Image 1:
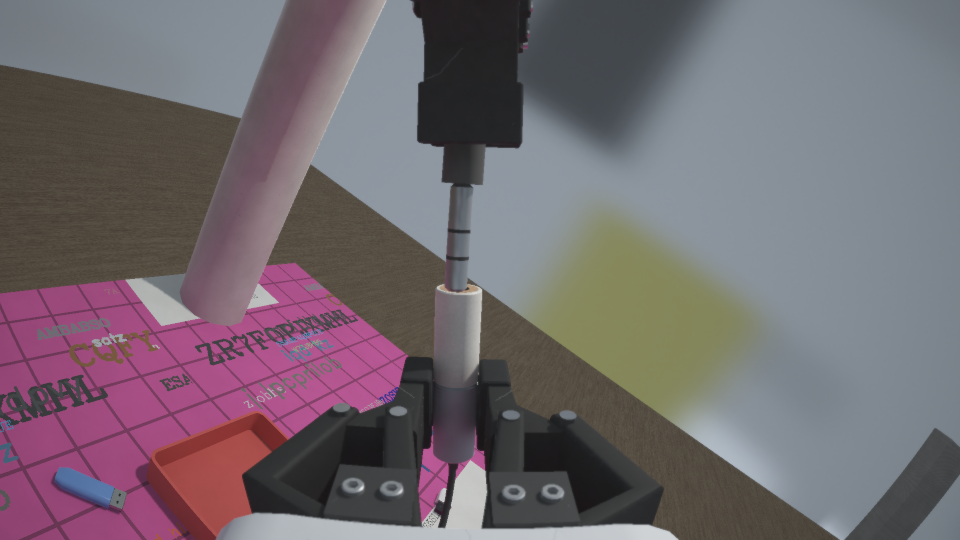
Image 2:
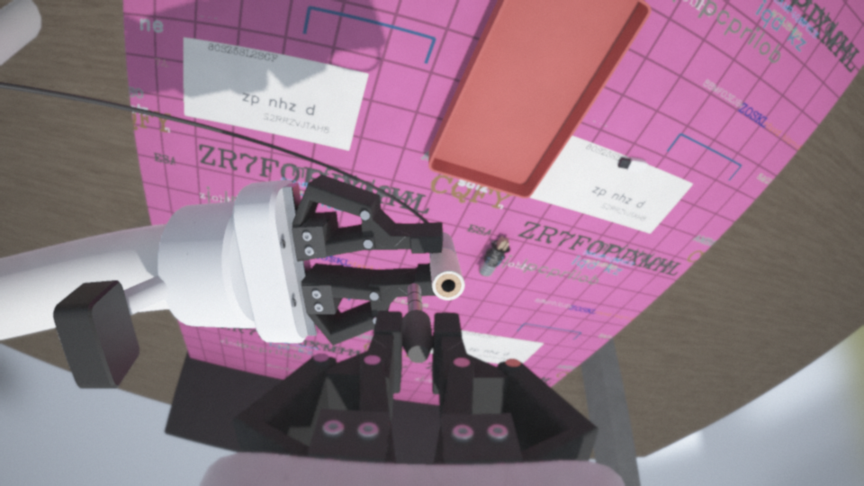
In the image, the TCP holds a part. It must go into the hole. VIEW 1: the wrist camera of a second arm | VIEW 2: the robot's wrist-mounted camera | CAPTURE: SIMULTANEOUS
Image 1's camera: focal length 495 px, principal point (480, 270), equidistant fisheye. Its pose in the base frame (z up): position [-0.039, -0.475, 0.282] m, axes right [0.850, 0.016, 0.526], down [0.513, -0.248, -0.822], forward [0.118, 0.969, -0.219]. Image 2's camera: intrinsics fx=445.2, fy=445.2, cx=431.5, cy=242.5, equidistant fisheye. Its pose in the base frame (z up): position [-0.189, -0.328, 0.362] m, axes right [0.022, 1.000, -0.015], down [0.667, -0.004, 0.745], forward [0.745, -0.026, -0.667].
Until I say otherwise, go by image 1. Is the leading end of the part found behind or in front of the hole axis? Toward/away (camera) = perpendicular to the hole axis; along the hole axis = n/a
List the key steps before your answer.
Image 1: leading end at (455, 290), hole at (458, 288)
Image 2: leading end at (413, 288), hole at (448, 285)
Let g be the gap along the axis, d the offset away from image 1's camera, and s the offset to the right in image 1
s ≈ -1.0 mm
In image 1 it looks -0.7 mm out along the axis: 0.97 g + 0.22 d = -0.7
In image 2 it looks -15.6 mm across the axis (right is positive): 0.99 d - 0.12 s = -15.6
Solving: g = 2.9 mm, d = -15.9 mm
Answer: In front
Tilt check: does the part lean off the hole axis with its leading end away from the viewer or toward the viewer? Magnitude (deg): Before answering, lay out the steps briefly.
If it were straight, the part would be seen about 77° from end-on
It's seen about 78° from end-on
Its back end leans 78 - 77 = 1° away from the viewer, so its leading end points toward the viewer
Answer: 1 degree toward
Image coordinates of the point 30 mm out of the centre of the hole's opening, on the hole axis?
(462, 192)
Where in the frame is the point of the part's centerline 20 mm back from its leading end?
(459, 219)
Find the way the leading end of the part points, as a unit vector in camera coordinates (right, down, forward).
[-0.07, 0.98, 0.16]
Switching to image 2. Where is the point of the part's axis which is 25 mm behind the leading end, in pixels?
(415, 316)
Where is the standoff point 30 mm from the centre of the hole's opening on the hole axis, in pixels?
(454, 316)
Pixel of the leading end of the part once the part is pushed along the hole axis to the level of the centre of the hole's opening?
(413, 286)
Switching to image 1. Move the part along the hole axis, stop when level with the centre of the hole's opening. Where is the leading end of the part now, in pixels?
(455, 300)
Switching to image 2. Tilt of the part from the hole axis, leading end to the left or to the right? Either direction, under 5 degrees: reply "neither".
neither
